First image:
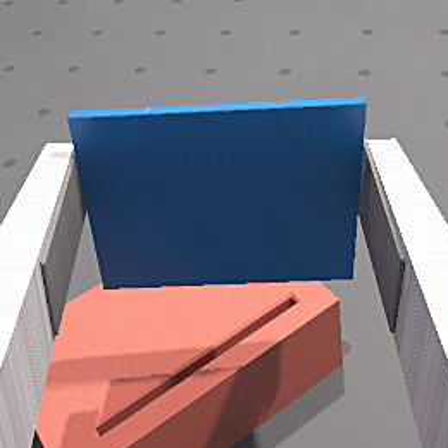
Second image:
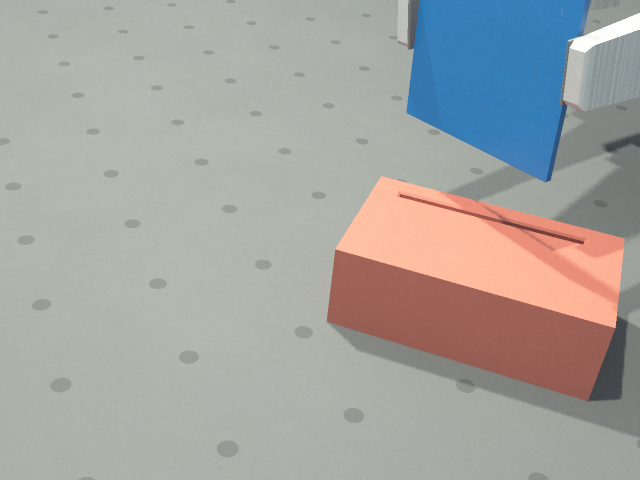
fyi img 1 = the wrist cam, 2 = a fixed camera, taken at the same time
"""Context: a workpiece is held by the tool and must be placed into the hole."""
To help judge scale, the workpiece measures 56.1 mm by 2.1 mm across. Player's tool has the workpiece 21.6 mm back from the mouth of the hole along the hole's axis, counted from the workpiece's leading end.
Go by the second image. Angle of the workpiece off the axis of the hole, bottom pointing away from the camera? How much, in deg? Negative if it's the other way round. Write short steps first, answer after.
If it were straight, the workpiece would be seen about 64° from end-on
It's seen about 67° from end-on
Its back end leans 67 - 64 = 3° away from the camera, so its bottom points toward the camera
=> -3
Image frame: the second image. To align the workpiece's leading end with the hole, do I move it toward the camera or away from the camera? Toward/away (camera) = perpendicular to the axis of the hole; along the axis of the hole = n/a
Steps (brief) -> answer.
The second image: bottom at [472, 144], hole at [489, 217]
The first image: bottom at [227, 281], hole at [202, 359]
Let g be the gap along the axis, d the offset away from the second image's camera, and s the offset to the right in the second image
s ≈ -9.5 mm
In the second image it looks 19.5 mm out along the axis: 0.86 g + 0.51 d + 0.01 s = 19.5
In the first image it looks 14.6 mm out along the axis: 0.59 g - 0.72 d - 0.36 s = 14.6
Solving: g = 21.5 mm, d = 2.1 mm
=> Toward
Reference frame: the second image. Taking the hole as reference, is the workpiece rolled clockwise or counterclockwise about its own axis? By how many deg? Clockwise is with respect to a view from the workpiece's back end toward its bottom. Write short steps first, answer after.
Across its bottom, its midline runs from [409, 112] to [547, 181]
Matched to the hole, that would run from [381, 127] to [569, 163]
So it's rolled about 34° clockwise
=> Clockwise, 34°
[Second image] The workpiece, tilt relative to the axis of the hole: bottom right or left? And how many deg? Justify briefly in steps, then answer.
Bottom at [472, 144]
30 mm back along its center line: [489, 43]
If it were straight, that would be at [494, 46]
The difference has a component of 5.1 px left
At about 3.72 px/mm, that's 5.1 / 3.72 = 1.4 mm
Its back end leans asin(1.4 / 30) = 3° that way, so its bottom points right
=> Right, 3°
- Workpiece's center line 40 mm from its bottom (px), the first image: [218, 145]
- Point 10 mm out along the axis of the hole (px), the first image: [196, 333]
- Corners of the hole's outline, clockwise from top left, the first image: [94, 426], [291, 295], [297, 301], [99, 434]
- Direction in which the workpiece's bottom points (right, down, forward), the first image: [0.06, 0.83, 0.56]
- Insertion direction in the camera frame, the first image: [0.14, 0.83, 0.54]
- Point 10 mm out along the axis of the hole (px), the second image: [496, 188]
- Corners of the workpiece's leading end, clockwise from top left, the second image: [406, 113], [411, 112], [549, 180], [544, 182]
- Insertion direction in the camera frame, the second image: [-0.08, 0.82, 0.56]
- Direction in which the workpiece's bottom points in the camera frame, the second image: [-0.06, 0.86, 0.50]
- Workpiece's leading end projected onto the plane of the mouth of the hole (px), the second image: [459, 206]
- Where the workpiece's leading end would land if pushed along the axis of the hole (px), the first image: [238, 341]
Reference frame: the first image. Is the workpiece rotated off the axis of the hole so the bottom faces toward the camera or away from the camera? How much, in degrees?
Away, 2°
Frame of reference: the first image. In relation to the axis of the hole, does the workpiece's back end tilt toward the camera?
Yes
